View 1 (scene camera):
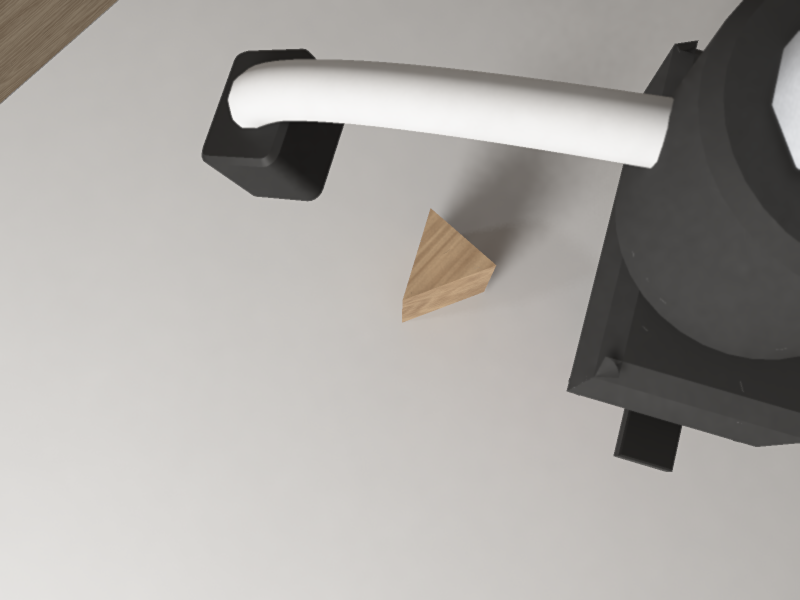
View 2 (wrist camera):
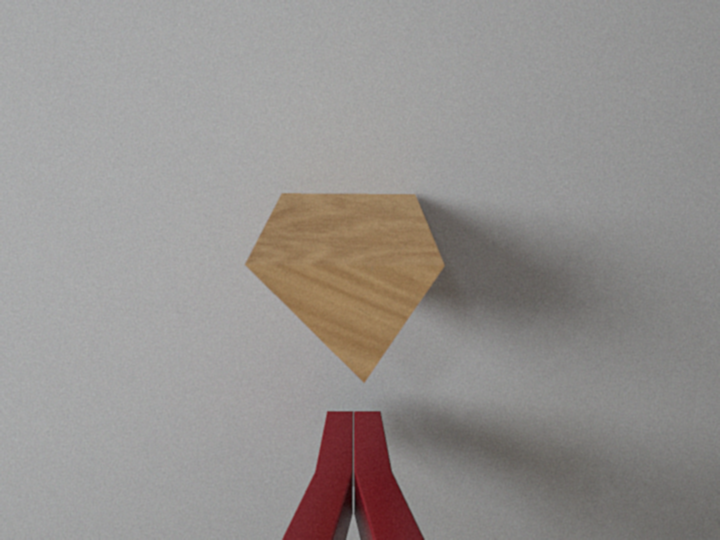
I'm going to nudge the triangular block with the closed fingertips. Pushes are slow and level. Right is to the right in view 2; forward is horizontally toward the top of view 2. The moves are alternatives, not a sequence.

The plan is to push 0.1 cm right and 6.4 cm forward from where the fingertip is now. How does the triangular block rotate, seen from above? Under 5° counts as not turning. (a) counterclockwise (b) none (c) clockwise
a

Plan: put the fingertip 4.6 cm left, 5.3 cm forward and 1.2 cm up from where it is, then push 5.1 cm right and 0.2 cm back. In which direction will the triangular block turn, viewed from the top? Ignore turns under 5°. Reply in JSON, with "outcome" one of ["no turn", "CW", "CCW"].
{"outcome": "CCW"}

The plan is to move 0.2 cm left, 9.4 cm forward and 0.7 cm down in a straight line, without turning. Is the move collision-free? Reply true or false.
false

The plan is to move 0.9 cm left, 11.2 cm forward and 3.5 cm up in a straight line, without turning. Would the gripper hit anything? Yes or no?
Yes

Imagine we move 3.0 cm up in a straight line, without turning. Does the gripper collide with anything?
No
